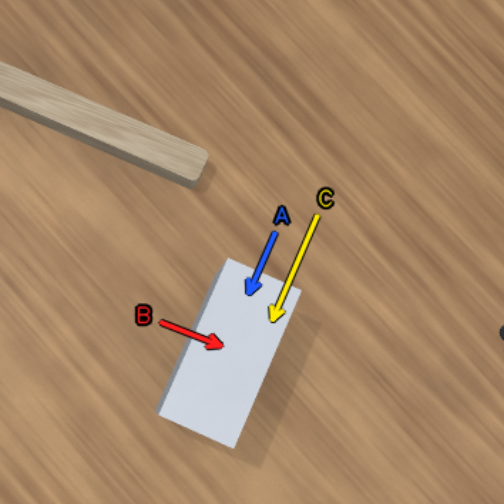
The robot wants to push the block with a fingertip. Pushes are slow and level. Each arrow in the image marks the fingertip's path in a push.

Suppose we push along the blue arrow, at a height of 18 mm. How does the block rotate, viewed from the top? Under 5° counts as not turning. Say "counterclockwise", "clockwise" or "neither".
neither
